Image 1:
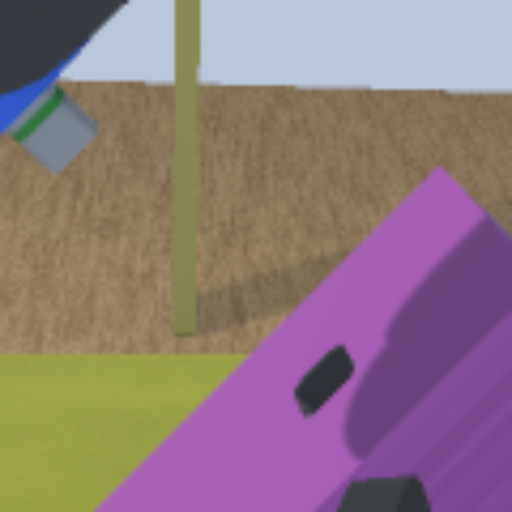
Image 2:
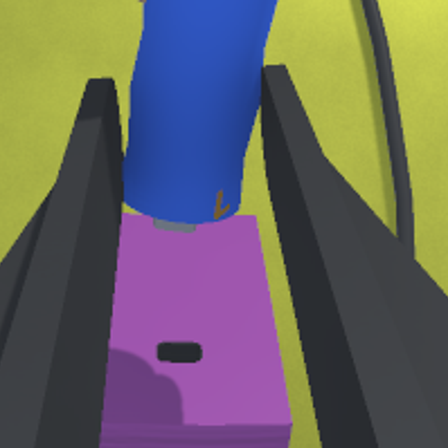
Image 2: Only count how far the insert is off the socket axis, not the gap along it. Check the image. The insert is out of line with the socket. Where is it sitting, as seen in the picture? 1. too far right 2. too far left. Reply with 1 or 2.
2

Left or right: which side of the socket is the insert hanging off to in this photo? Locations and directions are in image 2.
left

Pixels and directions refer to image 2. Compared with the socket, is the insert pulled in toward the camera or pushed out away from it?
Pulled in

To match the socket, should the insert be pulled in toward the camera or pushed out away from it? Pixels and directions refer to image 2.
Pushed out

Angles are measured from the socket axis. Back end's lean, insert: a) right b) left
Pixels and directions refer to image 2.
a

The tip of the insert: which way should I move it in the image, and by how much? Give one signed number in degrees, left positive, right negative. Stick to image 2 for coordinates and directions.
-6°
